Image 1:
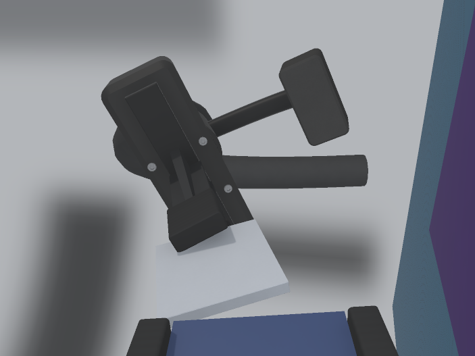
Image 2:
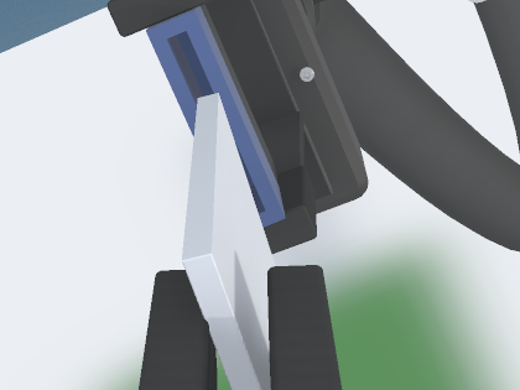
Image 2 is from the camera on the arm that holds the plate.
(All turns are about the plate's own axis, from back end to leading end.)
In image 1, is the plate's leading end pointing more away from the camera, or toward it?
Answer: toward
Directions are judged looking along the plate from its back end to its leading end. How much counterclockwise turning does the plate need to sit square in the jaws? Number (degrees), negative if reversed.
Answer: -14
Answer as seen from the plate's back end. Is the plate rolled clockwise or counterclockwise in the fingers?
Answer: counterclockwise
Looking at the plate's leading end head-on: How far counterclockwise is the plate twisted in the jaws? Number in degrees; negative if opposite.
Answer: -14
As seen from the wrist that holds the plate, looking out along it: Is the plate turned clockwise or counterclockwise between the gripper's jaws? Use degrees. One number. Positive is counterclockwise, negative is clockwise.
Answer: 14
